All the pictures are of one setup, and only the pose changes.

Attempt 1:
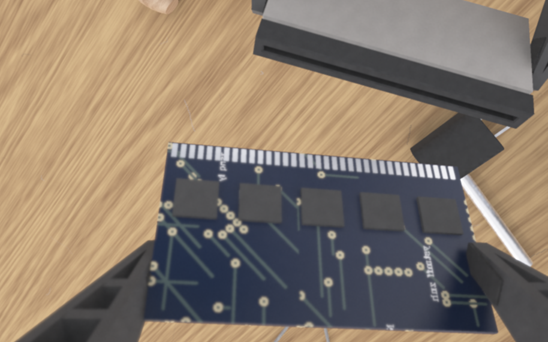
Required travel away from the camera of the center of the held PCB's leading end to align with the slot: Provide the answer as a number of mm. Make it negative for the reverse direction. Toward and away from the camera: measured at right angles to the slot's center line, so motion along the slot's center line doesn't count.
3.6

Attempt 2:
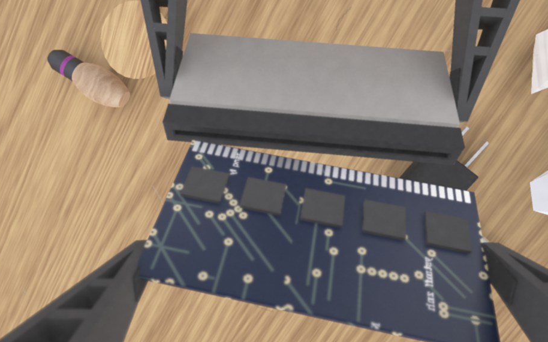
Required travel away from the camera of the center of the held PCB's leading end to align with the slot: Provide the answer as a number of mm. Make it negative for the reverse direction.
-0.9
